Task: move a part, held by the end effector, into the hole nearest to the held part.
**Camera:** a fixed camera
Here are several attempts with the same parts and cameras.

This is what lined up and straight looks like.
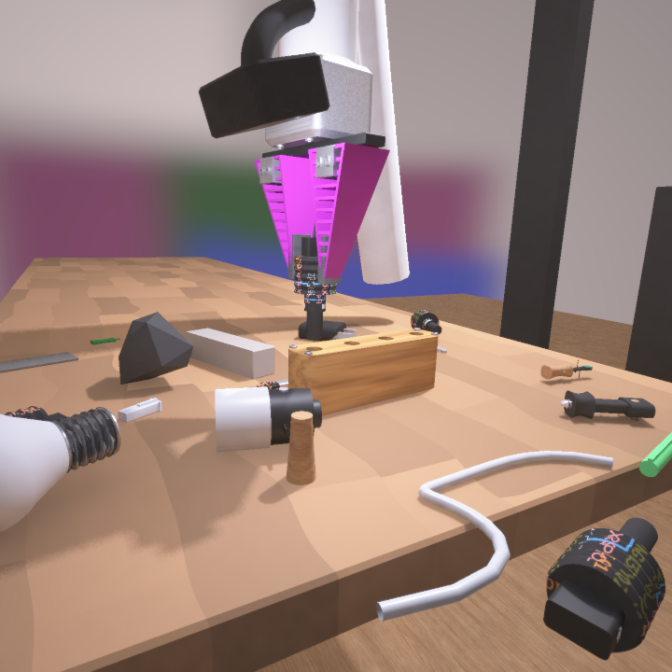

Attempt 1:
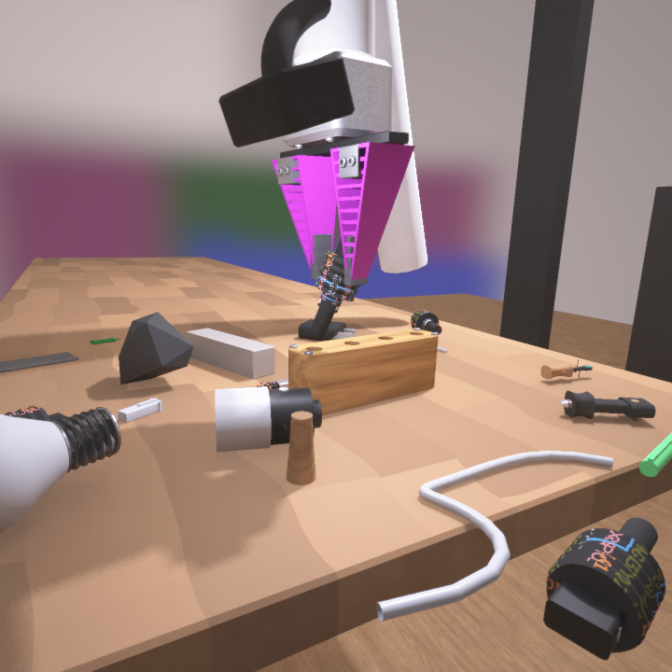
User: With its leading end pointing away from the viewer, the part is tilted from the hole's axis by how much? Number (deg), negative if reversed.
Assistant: 7
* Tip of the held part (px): (316, 333)
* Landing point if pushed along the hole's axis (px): (316, 348)
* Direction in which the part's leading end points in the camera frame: [-0.38, 0.88, 0.30]

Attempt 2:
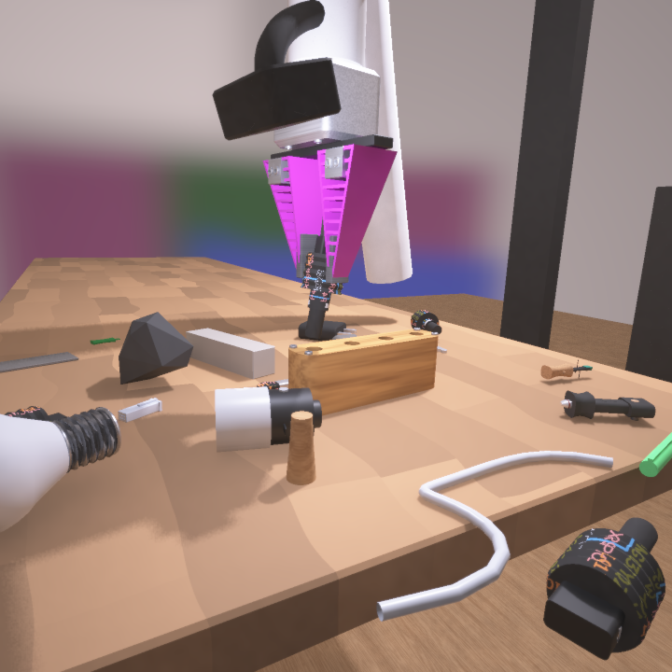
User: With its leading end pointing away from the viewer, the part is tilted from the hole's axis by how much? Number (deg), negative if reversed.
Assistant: -7
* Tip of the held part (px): (312, 337)
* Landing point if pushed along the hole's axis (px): (312, 348)
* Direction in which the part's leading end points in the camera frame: [-0.19, 0.98, 0.09]

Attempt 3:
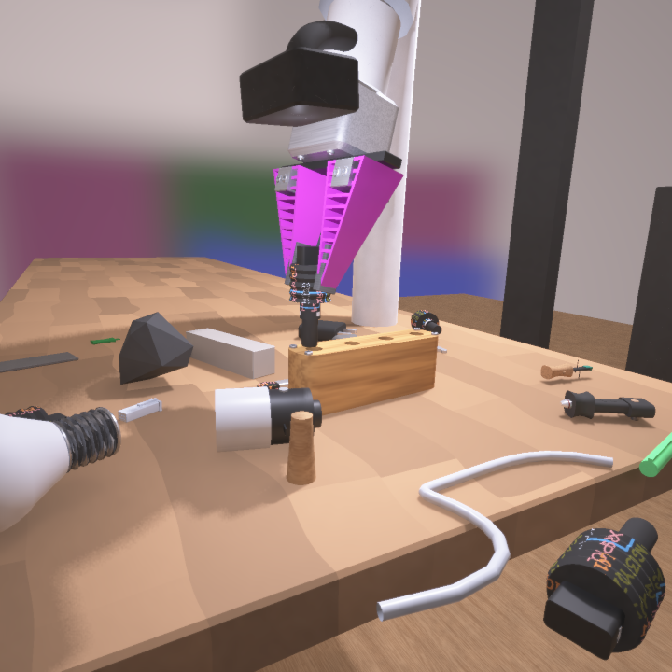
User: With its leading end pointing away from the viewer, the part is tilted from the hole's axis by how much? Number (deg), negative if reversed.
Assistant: 1
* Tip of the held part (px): (309, 345)
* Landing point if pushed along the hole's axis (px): (309, 347)
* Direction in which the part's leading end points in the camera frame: [-0.03, 0.97, 0.24]

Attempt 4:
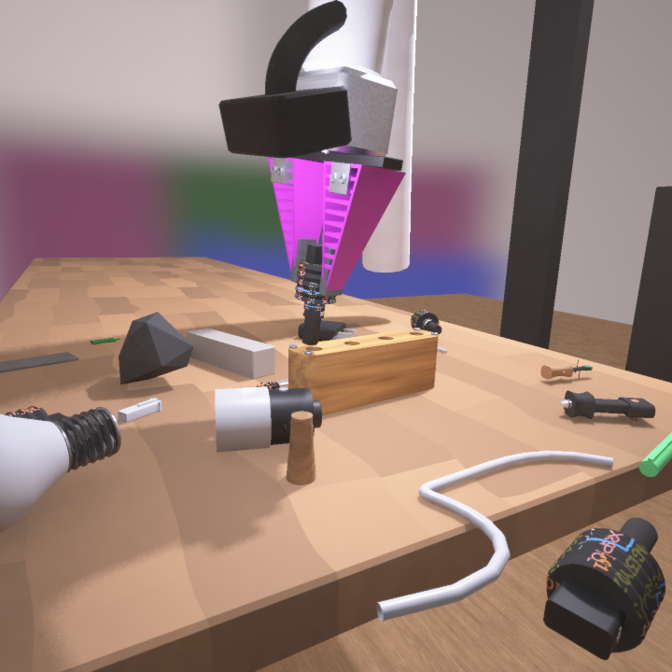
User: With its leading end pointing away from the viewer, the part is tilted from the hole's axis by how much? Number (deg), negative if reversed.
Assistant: 5
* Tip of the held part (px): (309, 342)
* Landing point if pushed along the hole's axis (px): (309, 347)
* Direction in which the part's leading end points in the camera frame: [-0.14, 0.94, 0.31]

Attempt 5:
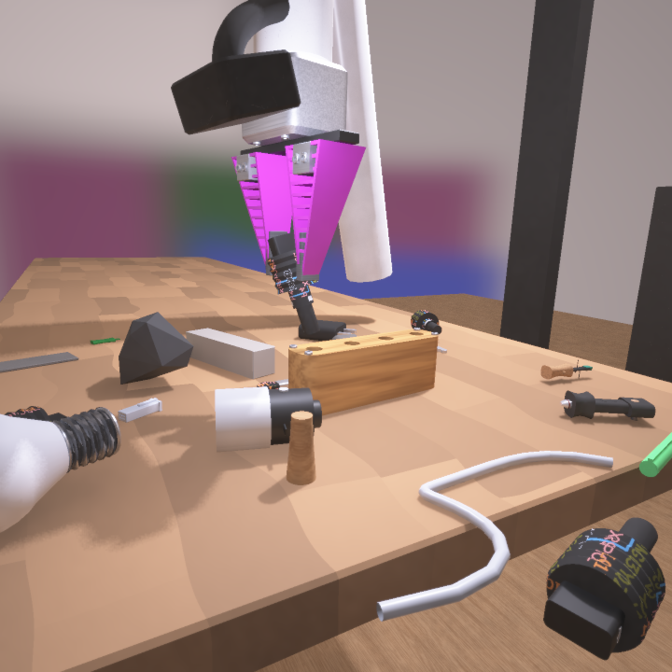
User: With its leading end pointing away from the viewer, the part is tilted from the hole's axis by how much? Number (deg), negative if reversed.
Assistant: -5
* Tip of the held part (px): (312, 332)
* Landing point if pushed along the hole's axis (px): (312, 349)
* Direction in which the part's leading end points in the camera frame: [0.30, 0.94, 0.15]

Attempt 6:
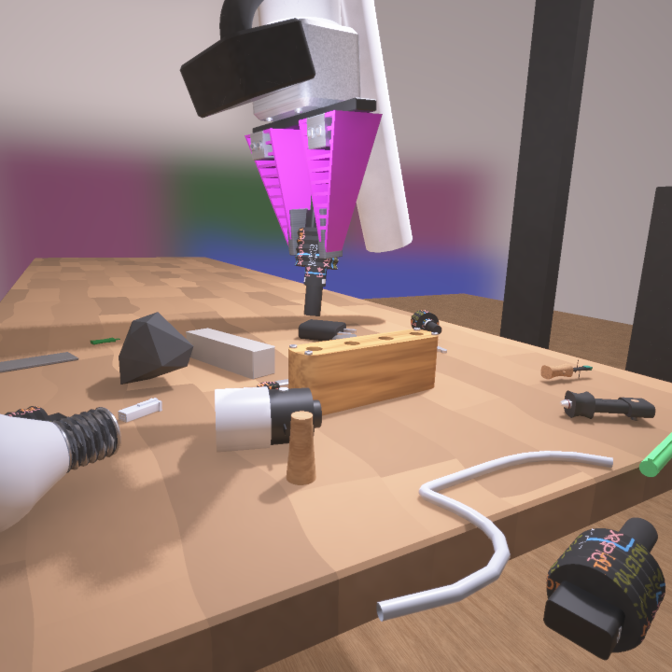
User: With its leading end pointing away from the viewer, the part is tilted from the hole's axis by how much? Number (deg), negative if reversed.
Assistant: -8
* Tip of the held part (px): (312, 315)
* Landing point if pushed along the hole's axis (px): (311, 350)
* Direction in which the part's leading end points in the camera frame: [-0.09, 0.99, 0.09]
